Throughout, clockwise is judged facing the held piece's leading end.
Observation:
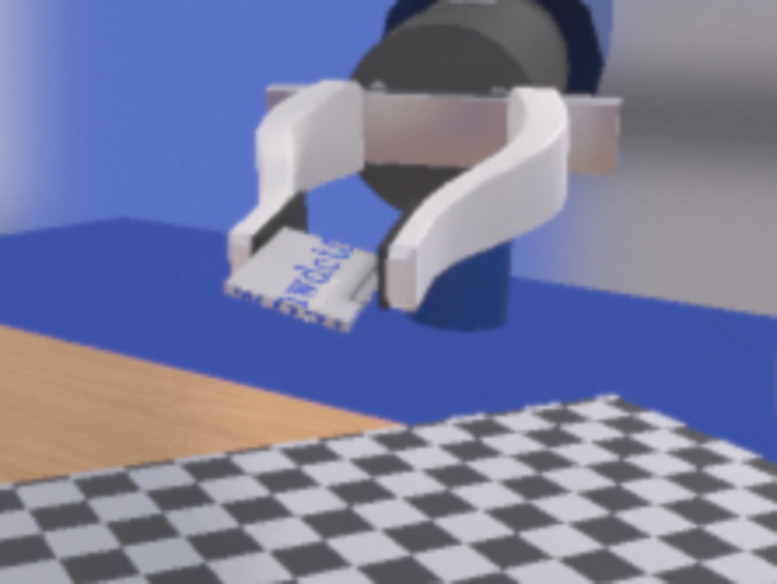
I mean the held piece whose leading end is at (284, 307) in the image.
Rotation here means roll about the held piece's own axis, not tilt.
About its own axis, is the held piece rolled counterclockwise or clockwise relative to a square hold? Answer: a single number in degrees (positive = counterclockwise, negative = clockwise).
-12
